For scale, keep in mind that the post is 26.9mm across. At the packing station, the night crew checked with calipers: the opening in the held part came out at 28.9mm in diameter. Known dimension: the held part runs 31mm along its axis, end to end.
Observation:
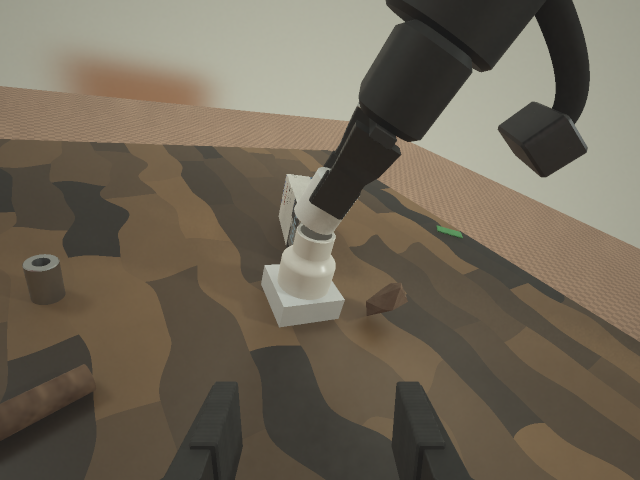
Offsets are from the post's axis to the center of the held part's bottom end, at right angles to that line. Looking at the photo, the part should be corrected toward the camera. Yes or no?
Yes

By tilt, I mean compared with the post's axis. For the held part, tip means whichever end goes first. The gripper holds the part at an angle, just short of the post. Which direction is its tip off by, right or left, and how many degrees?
Left, 18 degrees

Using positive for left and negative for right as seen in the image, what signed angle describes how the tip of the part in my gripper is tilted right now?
18°

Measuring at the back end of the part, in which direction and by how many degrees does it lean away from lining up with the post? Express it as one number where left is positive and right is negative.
-18°

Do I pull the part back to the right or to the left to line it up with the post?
right

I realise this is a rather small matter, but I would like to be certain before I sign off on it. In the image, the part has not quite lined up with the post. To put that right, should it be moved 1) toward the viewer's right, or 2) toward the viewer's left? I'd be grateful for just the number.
1

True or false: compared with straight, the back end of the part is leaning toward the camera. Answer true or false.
true
